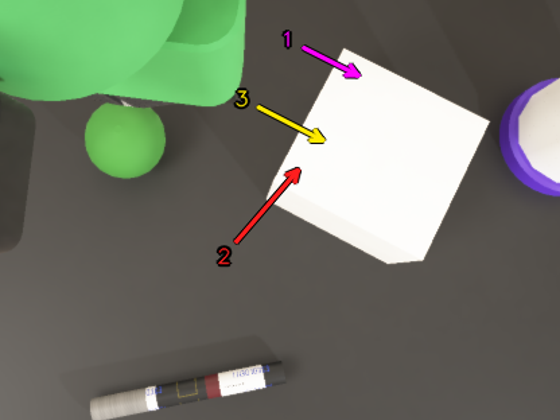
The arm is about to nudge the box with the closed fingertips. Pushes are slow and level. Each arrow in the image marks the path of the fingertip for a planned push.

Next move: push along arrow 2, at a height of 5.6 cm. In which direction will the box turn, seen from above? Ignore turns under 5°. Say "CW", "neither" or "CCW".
CW
